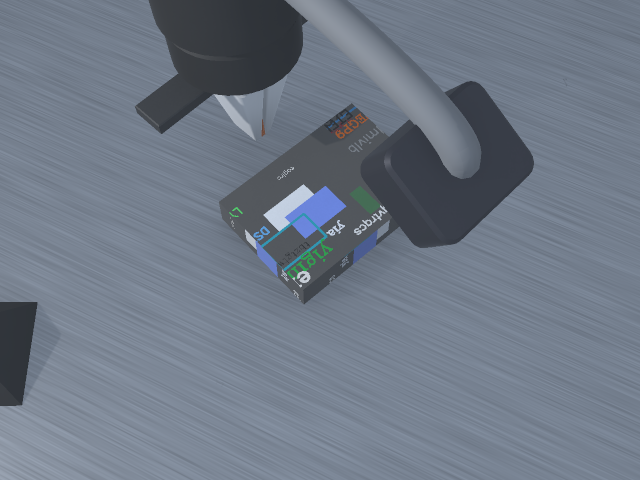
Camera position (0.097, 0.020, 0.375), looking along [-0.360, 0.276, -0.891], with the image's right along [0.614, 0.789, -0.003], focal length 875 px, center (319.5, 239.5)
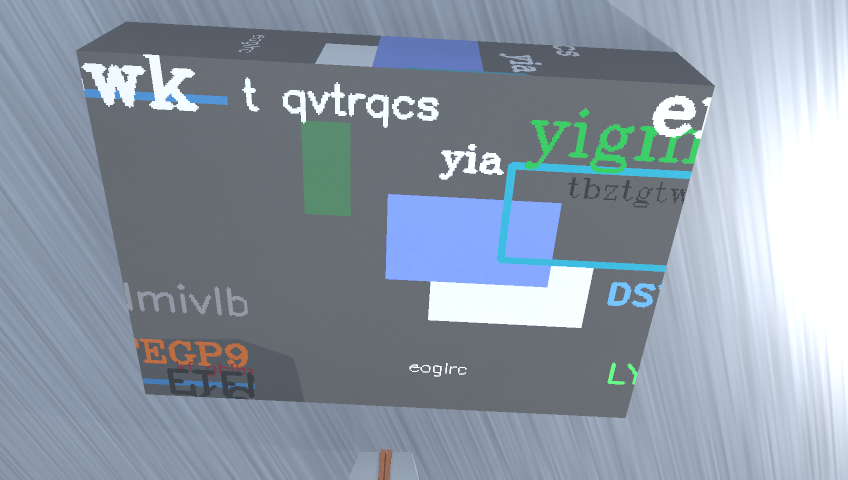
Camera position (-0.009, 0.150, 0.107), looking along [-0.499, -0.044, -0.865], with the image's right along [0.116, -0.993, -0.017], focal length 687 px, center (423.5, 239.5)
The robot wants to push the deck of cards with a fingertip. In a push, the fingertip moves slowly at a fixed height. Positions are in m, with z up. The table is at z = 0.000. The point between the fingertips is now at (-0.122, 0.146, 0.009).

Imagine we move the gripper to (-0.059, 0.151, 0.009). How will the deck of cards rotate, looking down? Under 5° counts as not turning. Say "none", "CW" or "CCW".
none

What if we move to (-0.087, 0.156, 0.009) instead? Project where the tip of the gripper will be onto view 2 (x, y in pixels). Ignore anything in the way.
(353, 336)

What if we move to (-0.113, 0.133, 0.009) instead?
(461, 448)
